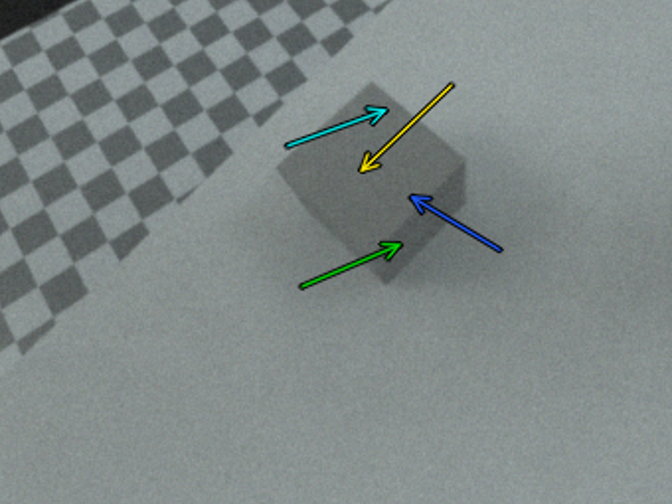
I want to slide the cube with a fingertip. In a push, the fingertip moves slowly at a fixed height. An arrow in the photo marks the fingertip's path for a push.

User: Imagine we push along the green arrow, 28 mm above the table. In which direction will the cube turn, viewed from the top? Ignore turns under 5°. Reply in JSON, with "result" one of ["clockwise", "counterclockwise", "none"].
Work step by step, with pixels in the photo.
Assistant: The push goes from (301, 286) to (399, 245).
In the photo, it goes mostly right.
The center of mass is at (379, 187).
The push's line passes below the center of mass.
Pushing right, below the center of mass, turns it counterclockwise.
Answer: {"result": "counterclockwise"}
